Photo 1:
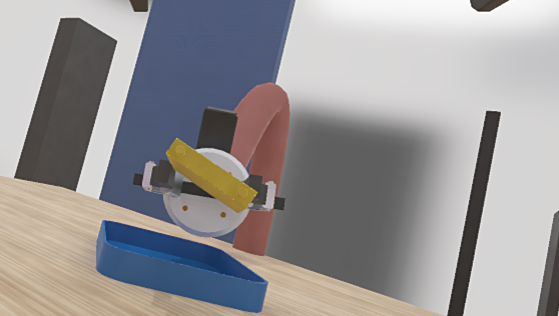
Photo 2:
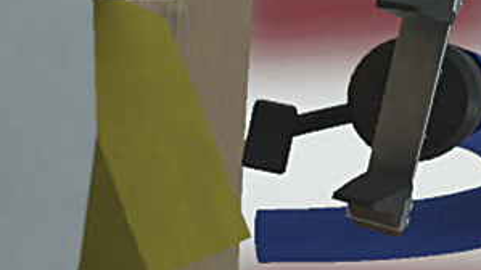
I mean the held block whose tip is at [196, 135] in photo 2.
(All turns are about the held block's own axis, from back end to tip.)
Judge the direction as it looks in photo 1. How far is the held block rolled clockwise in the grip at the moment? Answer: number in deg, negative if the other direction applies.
25

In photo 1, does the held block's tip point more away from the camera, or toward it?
Toward

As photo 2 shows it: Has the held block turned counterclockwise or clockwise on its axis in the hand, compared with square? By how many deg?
Counterclockwise, 25 deg
